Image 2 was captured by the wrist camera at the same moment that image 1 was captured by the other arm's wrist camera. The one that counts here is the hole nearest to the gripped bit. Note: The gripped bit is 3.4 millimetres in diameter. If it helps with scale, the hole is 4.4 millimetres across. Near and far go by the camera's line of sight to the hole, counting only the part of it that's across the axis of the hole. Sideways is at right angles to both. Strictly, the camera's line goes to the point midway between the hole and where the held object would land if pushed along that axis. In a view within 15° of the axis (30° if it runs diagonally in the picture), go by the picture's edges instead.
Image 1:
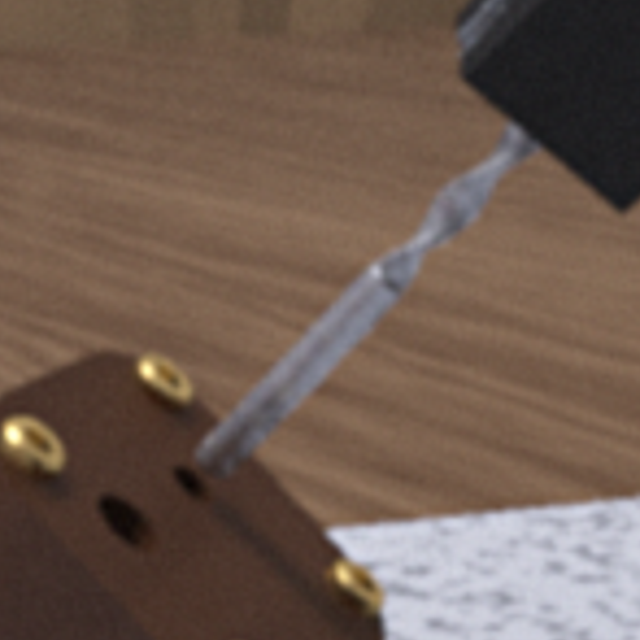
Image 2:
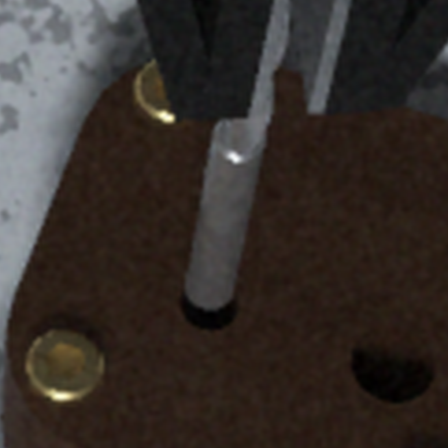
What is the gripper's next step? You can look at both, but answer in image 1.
It's lined up and straight, so push it straight in.
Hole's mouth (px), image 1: (192, 484)
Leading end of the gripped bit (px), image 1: (209, 466)
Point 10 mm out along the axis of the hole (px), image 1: (269, 403)
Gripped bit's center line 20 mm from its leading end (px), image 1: (368, 299)
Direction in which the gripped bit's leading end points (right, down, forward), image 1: [-0.62, 0.62, 0.48]
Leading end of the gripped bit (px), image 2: (209, 289)
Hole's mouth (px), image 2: (209, 303)
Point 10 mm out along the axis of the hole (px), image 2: (222, 240)
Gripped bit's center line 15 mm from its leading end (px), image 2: (228, 191)
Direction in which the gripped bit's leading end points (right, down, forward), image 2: [0.00, 0.47, 0.88]
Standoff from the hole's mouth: 2.2 mm
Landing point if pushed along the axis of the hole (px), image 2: (206, 303)
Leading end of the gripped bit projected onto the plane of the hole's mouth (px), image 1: (193, 483)
